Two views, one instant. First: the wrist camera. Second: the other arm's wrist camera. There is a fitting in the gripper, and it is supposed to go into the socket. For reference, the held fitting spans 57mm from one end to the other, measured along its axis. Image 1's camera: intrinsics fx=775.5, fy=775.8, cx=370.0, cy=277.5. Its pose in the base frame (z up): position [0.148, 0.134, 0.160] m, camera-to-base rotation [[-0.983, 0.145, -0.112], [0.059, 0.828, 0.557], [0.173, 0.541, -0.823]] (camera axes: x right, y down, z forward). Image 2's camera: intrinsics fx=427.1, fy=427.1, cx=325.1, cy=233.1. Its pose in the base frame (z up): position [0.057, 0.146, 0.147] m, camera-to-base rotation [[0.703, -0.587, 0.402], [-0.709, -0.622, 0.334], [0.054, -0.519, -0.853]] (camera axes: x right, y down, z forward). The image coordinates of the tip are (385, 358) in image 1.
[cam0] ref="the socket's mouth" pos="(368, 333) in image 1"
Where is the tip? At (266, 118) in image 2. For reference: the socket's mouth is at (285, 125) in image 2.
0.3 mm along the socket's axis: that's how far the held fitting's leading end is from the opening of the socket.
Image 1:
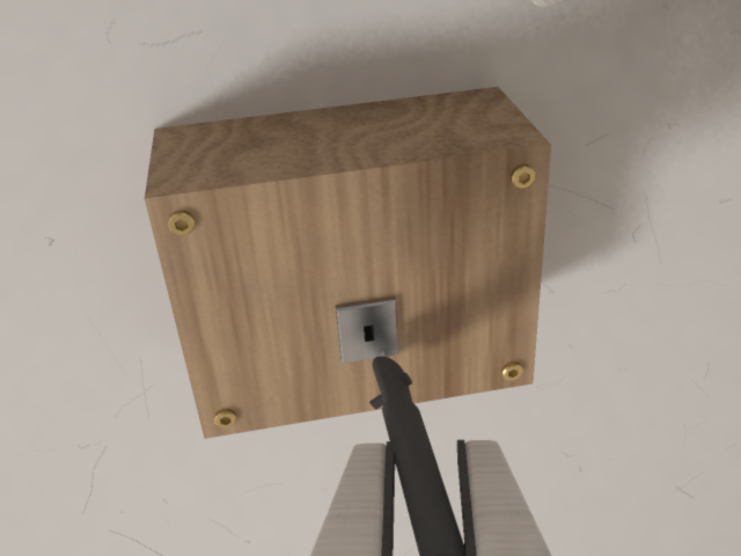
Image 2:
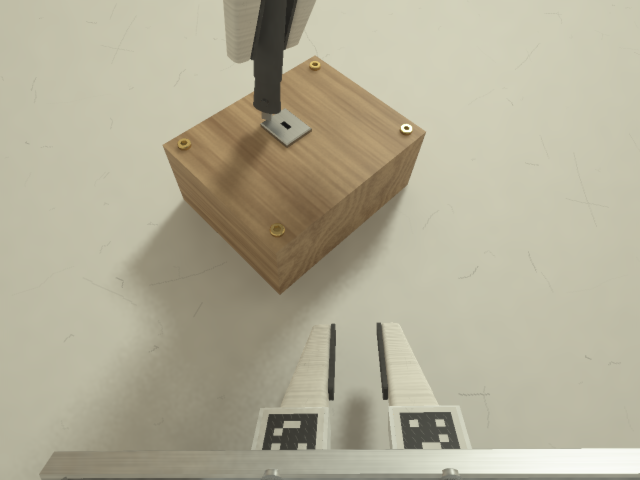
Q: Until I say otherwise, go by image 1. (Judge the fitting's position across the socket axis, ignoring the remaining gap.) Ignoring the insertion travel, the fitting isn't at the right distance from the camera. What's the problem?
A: It's too far from the camera.

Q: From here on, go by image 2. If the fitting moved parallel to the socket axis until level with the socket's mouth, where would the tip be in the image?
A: (266, 119)

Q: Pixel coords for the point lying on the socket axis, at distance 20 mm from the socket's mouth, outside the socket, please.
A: (284, 79)

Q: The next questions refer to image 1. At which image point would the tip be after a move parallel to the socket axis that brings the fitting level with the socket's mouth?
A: (385, 357)

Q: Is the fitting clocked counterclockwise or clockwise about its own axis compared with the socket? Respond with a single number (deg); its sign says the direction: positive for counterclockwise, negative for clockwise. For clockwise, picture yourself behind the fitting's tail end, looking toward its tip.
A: 31

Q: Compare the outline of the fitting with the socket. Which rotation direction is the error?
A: Counterclockwise

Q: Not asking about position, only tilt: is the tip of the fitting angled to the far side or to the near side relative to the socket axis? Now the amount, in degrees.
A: 6 degrees to the far side

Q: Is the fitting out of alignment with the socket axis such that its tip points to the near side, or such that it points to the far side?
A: Far side

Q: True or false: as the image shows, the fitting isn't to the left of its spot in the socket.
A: True

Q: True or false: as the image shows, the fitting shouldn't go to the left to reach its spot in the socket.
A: False

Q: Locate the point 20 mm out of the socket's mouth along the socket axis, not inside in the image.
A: (387, 398)

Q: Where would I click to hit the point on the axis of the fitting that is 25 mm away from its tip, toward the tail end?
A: (407, 433)

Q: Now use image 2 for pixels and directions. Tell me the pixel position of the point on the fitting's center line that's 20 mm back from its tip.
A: (267, 75)

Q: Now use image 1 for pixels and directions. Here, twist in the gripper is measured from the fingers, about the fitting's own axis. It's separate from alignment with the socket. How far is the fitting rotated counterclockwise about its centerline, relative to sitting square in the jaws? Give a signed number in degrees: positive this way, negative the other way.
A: 32
